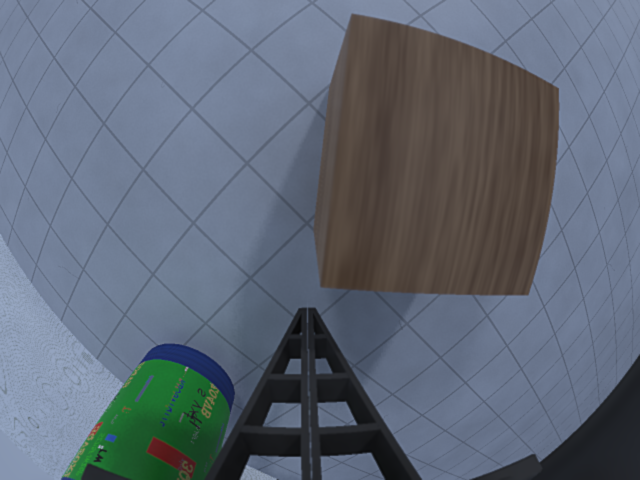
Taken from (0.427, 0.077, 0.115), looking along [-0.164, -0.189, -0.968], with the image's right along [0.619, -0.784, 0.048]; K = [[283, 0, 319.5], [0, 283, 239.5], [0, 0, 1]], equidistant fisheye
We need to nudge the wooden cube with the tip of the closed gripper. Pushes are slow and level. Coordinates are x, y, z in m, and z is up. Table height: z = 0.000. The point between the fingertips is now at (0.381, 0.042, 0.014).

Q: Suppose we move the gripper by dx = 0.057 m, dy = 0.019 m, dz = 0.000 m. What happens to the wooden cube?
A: It slides, and turns clockwise by about 15° (seen from above).
